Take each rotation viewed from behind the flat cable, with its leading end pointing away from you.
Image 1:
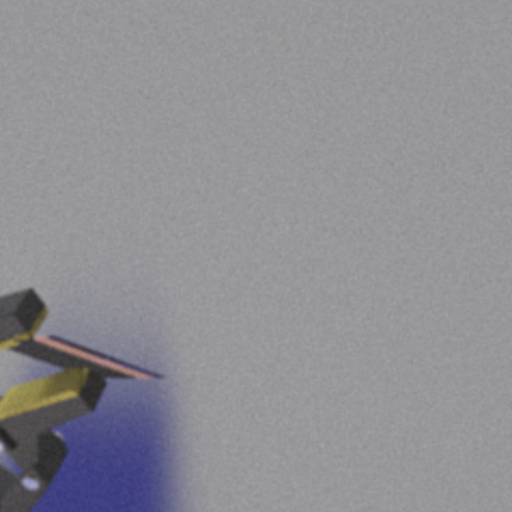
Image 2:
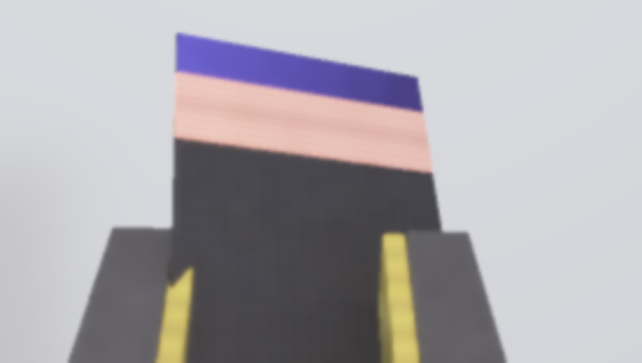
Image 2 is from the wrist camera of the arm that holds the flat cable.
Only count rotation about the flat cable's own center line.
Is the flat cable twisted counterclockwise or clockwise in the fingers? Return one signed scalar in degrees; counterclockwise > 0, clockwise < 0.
-29
